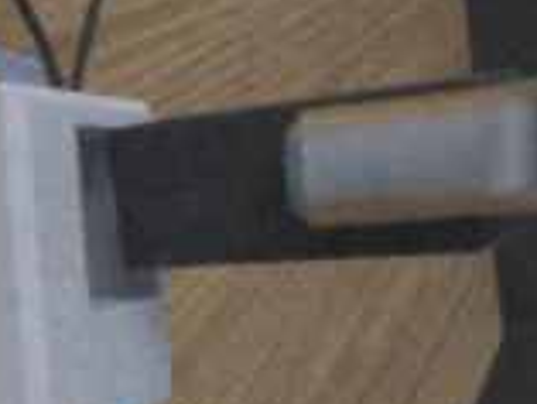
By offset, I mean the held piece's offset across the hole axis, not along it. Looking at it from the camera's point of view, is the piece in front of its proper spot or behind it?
behind
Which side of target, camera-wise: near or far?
Far.
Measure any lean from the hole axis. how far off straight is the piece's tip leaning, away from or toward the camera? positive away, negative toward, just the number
+10°
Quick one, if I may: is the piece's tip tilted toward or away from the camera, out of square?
Away
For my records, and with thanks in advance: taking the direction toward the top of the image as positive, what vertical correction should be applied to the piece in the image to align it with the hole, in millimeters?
-3 mm
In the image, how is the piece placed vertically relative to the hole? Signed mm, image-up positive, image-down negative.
+3 mm
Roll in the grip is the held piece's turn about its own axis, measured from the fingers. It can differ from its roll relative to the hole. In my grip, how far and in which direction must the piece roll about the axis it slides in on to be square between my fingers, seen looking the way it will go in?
7° clockwise
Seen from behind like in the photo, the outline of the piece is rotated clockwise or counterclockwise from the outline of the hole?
counterclockwise
